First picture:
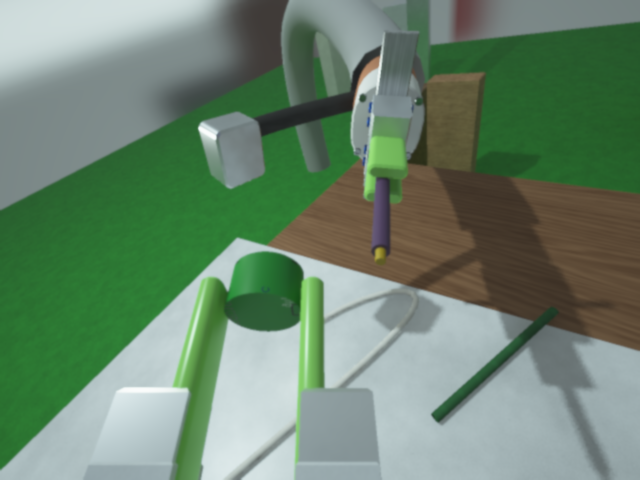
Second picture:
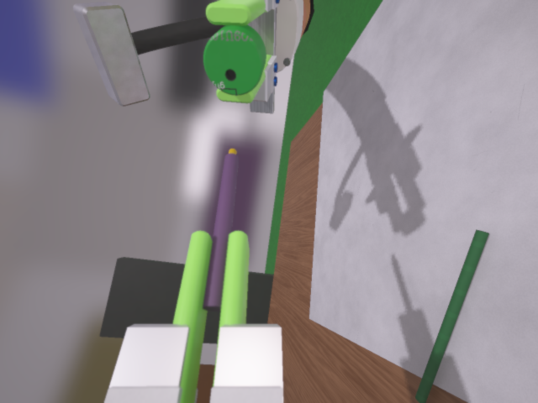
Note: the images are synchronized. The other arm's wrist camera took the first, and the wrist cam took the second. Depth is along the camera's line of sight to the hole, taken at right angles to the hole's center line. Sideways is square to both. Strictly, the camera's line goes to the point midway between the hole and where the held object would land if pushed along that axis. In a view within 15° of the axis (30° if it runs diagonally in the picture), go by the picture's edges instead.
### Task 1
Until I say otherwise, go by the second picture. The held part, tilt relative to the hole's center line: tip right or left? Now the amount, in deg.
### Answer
left, 8 degrees
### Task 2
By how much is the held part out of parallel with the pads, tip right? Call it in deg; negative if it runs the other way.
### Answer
0
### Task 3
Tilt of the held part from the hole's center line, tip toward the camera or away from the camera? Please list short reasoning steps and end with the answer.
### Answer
Tip at (232,151)
50 mm back along its center line: (221,241)
If it were straight, that would be at (206,228)
The difference has a component of 9.7 px away from the camera
At about 1.72 px/mm, that's 9.7 / 1.72 = 5.6 mm
Its rear end leans asin(5.6 / 50) = 6° that way, so its tip points toward the camera
So: toward
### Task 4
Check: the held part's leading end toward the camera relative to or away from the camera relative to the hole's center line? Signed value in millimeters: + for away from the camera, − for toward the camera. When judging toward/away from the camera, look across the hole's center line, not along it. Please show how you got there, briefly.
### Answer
The second picture: tip at (232,151), hole at (230,75)
The first picture: tip at (380,261), hole at (279,270)
Let g be the gap along the axis, d the offset away from the second picture's camera, and s the offset to the right in the second picture
s ≈ 13.6 mm
In the second picture it looks 28.0 mm out along the axis: 0.36 g + 0.92 d - 0.15 s = 28.0
In the first picture it looks 6.2 mm out along the axis: 0.8 g + 0.35 d - 0.49 s = 6.2
Solving: g = 2.2 mm, d = 31.8 mm
So: 31.8
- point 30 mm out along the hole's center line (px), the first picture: (286,211)
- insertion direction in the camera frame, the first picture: [0.00, 0.73, -0.68]
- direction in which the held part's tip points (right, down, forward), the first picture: [-0.17, 0.66, -0.73]
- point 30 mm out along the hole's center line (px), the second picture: (212,105)
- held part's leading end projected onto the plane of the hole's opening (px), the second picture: (233,148)
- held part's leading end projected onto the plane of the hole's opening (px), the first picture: (381,266)
